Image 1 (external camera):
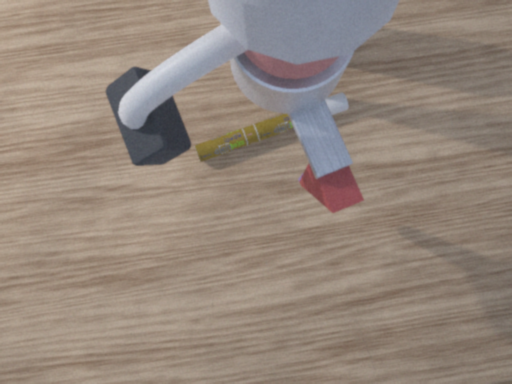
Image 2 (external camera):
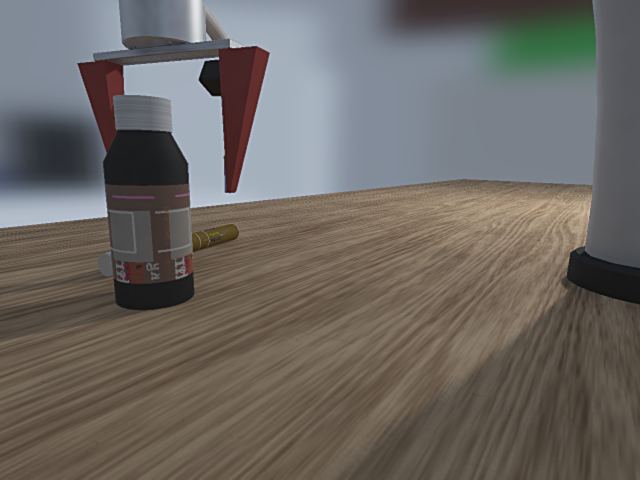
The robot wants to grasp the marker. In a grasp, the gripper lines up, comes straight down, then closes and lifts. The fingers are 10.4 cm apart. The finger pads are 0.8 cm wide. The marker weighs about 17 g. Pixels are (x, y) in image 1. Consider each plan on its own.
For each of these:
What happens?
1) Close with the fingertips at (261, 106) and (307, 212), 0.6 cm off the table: It's held firmly, and lifts cleanly.
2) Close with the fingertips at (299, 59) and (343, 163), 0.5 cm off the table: It's held firmly, and lifts cleanly.
